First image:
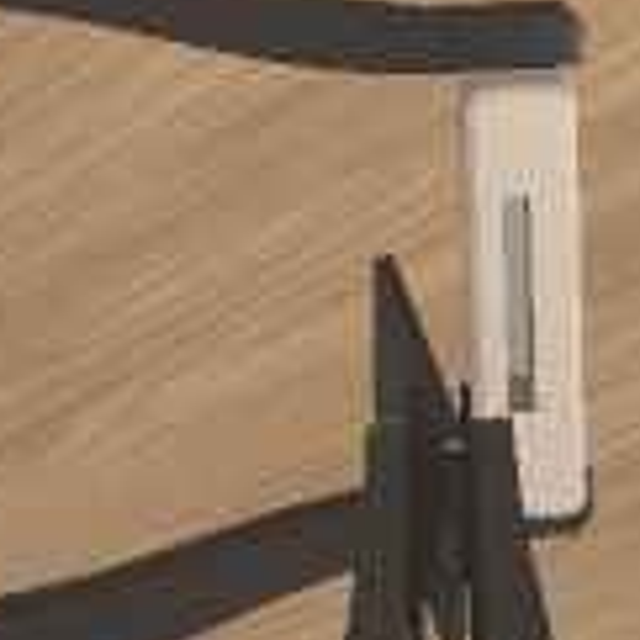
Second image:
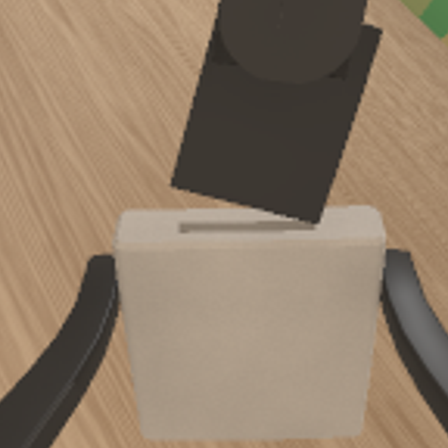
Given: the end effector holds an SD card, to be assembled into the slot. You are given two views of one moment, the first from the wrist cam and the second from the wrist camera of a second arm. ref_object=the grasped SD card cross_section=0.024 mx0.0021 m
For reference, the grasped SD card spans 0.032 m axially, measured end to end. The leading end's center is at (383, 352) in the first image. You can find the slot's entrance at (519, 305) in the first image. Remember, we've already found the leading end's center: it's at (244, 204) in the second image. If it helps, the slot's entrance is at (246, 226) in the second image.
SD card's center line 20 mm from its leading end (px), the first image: (426, 470)
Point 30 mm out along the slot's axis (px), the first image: (534, 395)
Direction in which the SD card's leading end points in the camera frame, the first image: [-0.27, -0.45, 0.85]
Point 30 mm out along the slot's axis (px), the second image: (243, 76)
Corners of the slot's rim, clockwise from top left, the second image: (179, 222), (314, 220), (315, 230), (178, 232)
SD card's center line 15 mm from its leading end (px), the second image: (272, 114)
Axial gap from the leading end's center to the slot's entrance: 15.1 mm
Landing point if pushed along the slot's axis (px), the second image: (246, 278)
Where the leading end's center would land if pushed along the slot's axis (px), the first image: (385, 309)
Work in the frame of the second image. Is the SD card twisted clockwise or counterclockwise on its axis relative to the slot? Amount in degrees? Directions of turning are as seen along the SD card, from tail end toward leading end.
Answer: 0 degrees
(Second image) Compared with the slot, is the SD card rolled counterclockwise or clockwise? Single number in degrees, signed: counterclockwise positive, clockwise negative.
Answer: 0
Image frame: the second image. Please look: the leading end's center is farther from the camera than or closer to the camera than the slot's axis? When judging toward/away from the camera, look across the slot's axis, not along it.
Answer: Closer
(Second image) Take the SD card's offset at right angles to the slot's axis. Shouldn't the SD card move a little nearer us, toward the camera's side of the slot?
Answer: No
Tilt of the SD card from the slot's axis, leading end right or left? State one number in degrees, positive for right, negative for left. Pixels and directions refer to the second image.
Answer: -17
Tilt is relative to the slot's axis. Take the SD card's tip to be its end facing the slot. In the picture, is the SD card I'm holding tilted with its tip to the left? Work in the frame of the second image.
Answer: Yes
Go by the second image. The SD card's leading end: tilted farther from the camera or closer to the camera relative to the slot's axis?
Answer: Closer
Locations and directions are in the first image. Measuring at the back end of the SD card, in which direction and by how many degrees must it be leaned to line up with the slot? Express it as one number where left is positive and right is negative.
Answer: +11°
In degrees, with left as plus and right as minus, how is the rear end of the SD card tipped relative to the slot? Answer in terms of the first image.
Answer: -11°
